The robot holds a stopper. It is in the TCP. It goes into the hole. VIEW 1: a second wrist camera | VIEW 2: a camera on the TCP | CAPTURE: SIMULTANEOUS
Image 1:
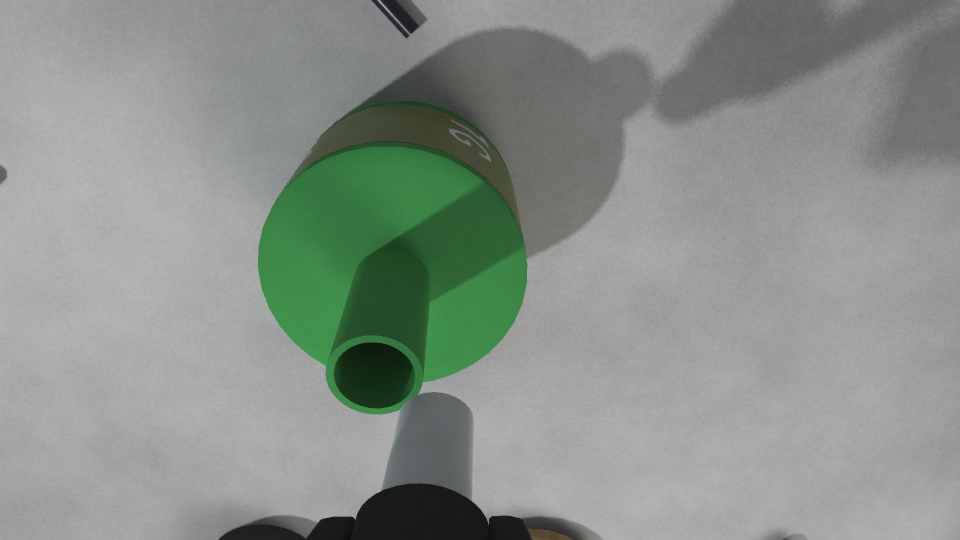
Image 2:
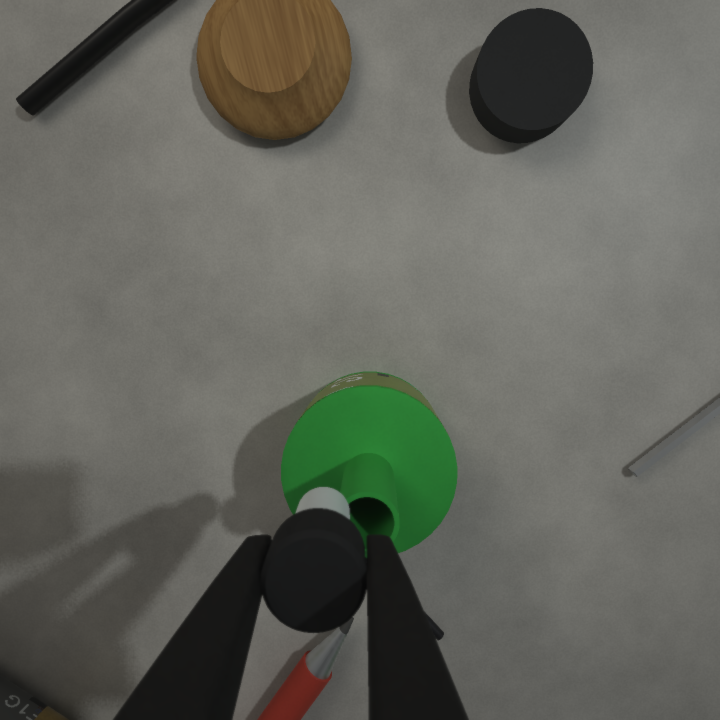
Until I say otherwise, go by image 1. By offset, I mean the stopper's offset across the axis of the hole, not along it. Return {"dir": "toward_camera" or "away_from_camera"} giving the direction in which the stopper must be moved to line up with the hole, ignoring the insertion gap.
{"dir": "toward_camera"}
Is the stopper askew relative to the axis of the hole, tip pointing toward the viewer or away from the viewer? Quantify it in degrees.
toward, 3°
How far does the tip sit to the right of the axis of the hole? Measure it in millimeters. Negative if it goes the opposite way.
10.7
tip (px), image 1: (436, 421)
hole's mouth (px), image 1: (374, 376)
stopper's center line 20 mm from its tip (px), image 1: (423, 525)
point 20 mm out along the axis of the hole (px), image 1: (357, 464)
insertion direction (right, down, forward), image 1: [-0.02, -0.46, 0.89]
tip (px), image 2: (323, 512)
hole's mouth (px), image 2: (367, 523)
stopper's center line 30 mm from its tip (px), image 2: (314, 579)
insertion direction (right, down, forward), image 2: [0.03, -0.10, 0.99]
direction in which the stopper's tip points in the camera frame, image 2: [-0.03, -0.06, 1.00]
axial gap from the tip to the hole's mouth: 5.5 mm
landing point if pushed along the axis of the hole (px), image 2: (325, 502)
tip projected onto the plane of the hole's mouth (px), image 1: (437, 399)
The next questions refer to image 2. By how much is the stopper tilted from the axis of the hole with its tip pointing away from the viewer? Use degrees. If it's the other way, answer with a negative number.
3
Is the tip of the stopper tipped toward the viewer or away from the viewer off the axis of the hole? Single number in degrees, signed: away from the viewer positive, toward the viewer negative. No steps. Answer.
3
